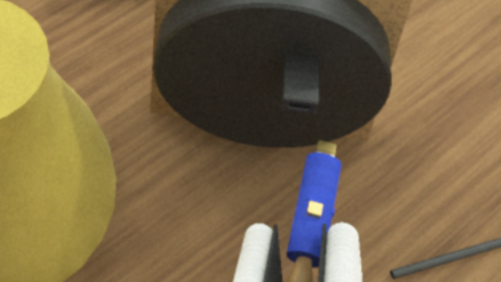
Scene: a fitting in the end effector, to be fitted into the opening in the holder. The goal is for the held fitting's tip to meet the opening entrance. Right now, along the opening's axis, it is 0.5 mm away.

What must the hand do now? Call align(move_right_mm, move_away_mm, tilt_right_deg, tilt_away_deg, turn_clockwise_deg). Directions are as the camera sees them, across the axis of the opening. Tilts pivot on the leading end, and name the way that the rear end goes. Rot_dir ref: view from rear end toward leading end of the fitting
align(-6.5, -13.6, 9, 4, 1)
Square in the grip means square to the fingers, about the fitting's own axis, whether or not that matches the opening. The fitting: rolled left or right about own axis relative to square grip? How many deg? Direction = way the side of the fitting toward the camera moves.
Can't tell exactly from this view: probably between 4° right and 32° right. I'd look again from closer, or from another side.
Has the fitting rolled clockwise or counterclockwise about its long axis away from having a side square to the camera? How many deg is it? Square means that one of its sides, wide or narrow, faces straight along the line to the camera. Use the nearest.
Can't tell exactly from this view: probably between 5° clockwise and 23° counterclockwise. A closer look or another angle would help.
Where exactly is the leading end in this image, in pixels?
x=327, y=143
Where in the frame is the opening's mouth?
x=299, y=106
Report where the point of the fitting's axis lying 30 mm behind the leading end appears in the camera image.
x=306, y=251
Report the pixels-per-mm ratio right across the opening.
4.4
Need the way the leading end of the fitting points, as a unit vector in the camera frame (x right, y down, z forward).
[0.30, -0.63, 0.71]
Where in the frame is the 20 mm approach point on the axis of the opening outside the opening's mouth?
x=297, y=182
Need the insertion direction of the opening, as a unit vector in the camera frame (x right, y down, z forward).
[0.15, -0.70, 0.70]
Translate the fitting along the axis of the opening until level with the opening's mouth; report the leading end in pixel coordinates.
x=327, y=141
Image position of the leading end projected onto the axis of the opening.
x=299, y=108
